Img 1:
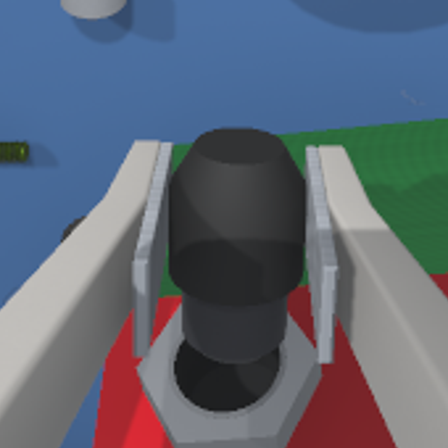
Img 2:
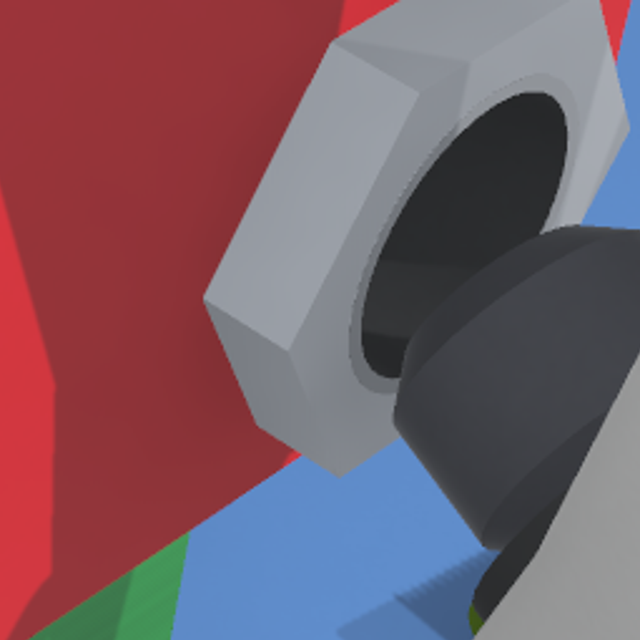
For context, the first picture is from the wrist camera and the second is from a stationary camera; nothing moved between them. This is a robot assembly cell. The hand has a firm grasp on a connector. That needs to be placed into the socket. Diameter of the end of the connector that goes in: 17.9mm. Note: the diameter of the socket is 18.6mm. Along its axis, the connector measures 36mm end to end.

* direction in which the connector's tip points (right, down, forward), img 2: [-0.52, -0.79, 0.32]
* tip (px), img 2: (496, 296)
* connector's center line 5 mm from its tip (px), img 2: (547, 364)
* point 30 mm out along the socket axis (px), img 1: (200, 243)
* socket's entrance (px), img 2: (465, 236)
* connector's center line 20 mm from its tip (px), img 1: (236, 234)
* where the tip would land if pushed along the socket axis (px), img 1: (236, 354)

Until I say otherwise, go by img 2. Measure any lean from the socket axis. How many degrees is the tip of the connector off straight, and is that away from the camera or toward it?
6.5°, toward the camera

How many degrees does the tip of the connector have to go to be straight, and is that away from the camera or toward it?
6.5°, away from the camera

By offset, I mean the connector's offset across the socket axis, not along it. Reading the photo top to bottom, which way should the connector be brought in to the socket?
Toward the top
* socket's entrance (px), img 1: (227, 361)
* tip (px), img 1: (233, 340)
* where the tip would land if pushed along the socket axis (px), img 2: (443, 265)

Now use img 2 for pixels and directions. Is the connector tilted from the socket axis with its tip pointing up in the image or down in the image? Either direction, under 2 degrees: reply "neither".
up

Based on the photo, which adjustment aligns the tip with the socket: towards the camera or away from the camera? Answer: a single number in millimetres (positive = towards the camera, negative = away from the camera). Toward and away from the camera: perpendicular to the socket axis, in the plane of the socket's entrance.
0

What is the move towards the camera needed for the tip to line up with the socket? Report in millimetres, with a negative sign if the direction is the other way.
0
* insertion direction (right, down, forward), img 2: [-0.69, -0.51, 0.51]

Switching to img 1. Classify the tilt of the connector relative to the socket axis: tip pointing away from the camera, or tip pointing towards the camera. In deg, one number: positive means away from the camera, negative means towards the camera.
-17.9

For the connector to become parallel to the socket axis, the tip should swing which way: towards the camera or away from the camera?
away
